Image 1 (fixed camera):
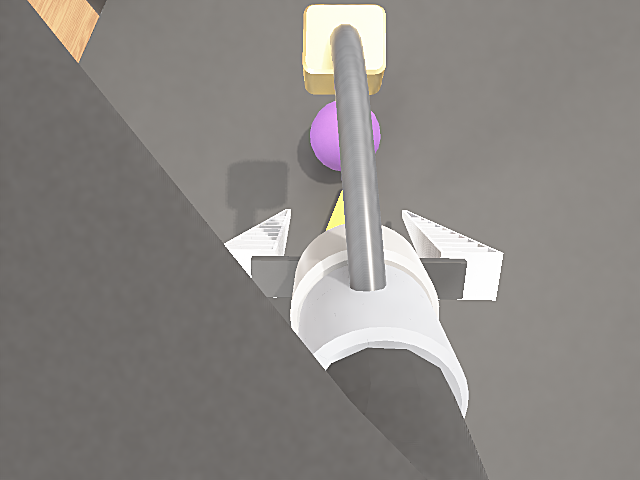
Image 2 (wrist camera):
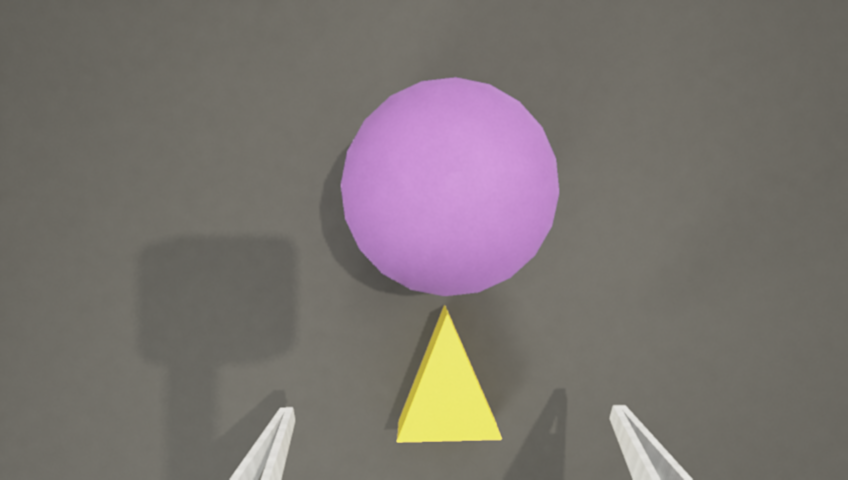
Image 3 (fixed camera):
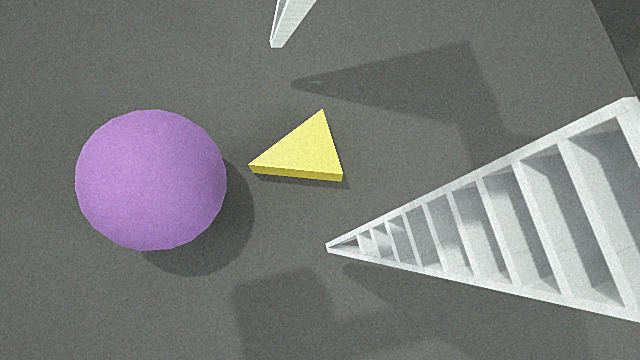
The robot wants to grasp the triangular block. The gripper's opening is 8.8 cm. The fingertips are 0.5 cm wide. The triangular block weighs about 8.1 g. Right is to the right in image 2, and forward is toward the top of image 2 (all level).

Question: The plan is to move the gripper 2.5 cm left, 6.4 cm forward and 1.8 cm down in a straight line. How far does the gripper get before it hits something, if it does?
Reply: About 5.8 cm
